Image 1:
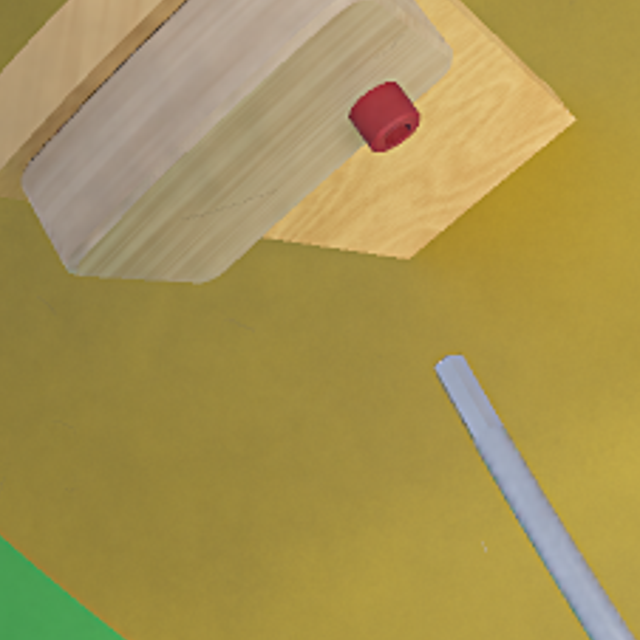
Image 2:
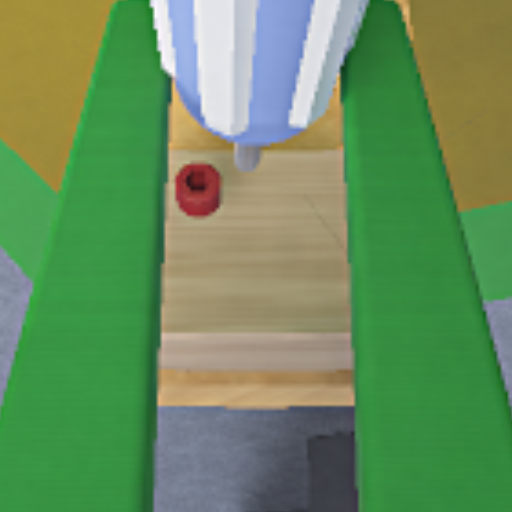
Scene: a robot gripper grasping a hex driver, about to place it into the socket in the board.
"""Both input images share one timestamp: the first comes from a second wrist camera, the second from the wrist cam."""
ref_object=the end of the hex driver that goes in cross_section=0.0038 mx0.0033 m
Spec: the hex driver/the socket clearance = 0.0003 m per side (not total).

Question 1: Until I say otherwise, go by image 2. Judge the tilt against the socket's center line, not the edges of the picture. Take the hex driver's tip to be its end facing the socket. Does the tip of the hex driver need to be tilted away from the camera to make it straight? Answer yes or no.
no
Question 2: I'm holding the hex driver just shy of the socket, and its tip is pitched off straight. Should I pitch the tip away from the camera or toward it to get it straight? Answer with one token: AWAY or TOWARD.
TOWARD
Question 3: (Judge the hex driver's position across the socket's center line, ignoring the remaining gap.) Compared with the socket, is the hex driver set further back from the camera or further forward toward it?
Further forward
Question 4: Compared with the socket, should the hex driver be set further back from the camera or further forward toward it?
Further back
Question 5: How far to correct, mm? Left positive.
7.6 mm
